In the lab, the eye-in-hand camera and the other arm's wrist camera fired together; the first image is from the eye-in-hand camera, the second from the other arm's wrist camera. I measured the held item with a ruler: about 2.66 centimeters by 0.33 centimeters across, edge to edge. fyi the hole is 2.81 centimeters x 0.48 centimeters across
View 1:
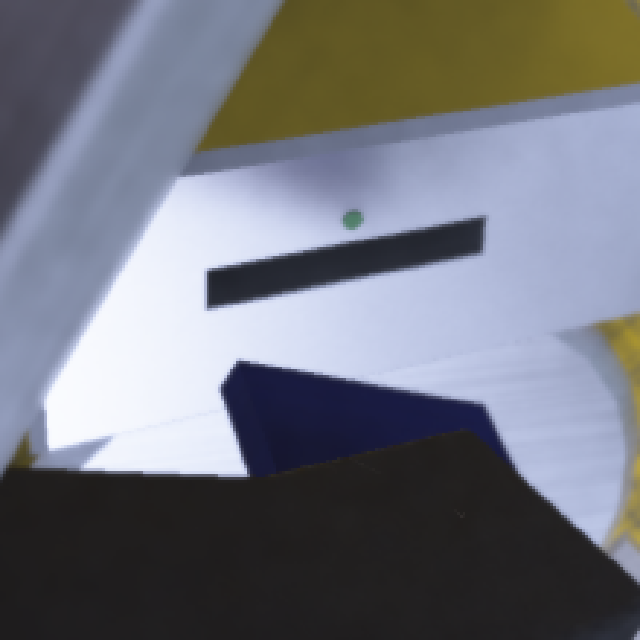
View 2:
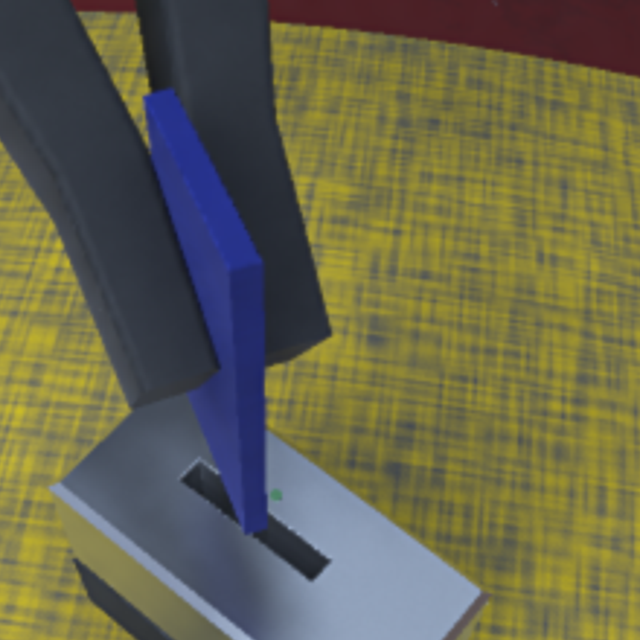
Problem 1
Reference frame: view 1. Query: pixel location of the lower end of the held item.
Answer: [358, 395]

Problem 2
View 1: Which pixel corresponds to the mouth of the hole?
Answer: [351, 261]

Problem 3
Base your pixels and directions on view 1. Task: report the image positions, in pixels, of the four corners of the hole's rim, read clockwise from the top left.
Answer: [206, 270], [484, 217], [482, 253], [207, 309]

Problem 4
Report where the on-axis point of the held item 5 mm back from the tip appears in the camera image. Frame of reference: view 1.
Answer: [373, 430]

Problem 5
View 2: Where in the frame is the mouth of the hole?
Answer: [254, 518]

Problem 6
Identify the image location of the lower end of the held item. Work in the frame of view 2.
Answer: [224, 455]

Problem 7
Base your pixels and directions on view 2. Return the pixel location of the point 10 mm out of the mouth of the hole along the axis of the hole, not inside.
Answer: [253, 489]

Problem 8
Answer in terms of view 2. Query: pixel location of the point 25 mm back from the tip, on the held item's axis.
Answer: [215, 359]

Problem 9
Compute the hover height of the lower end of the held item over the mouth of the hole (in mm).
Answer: 18.0

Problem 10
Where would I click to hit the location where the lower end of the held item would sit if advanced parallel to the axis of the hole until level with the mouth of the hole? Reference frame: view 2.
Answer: [227, 510]

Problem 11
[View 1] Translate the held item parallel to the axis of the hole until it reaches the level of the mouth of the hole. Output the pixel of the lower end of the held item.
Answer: [309, 282]

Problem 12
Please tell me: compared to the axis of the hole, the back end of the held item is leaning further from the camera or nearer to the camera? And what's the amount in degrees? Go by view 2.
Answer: 1 degree nearer

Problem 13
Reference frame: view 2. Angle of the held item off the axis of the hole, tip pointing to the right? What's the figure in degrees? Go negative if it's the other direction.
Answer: 1

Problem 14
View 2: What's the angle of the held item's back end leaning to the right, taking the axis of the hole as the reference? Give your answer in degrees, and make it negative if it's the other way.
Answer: -1

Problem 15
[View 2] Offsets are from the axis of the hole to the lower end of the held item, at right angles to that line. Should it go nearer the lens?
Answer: Yes

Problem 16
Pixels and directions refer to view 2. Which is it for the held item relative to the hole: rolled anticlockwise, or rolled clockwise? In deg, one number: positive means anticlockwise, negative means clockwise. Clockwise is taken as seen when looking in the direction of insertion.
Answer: -29

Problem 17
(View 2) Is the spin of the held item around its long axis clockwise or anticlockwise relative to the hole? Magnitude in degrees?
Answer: 29 degrees clockwise
